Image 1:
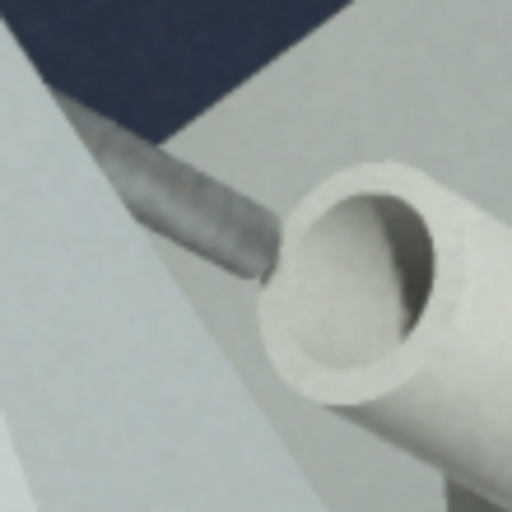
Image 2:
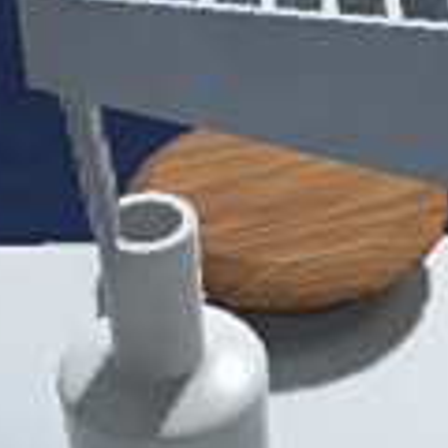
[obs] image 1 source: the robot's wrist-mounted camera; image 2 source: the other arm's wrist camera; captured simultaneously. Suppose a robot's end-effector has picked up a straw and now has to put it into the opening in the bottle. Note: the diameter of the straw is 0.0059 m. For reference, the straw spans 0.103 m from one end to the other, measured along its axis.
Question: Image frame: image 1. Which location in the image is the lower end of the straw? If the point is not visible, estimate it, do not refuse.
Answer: (255, 244)
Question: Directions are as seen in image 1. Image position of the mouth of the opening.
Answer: (355, 278)
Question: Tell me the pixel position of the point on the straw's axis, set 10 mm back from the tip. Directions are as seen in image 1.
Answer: (154, 188)
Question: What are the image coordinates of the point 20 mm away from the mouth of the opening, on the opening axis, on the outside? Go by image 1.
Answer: (157, 160)
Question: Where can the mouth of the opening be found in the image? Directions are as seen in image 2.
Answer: (145, 221)
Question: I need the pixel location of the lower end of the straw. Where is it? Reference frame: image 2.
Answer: (109, 231)
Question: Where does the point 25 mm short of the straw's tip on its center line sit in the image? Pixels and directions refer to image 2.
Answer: (82, 115)
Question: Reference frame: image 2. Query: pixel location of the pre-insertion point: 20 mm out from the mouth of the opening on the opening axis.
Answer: (134, 126)
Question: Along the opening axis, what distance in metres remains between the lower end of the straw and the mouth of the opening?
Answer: 0.002 m
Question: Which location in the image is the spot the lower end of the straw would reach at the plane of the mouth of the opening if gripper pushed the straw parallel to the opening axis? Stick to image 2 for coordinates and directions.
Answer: (111, 241)
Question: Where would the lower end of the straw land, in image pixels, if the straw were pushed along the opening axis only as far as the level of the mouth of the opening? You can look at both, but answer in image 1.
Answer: (276, 256)
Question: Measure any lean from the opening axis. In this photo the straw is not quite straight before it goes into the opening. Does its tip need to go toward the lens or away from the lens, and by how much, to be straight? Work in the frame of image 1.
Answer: Away from the lens, 5°
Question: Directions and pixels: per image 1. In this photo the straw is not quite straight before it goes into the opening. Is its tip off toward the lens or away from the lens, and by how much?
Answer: Toward the lens, 5°
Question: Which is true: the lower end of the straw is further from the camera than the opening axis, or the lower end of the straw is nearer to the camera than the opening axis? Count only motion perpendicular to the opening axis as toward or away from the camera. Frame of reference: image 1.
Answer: further
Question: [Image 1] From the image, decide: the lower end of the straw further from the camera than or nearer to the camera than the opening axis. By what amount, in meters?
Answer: further, 0.008 m
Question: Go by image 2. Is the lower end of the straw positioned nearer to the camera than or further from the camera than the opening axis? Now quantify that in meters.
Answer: nearer, 0.005 m
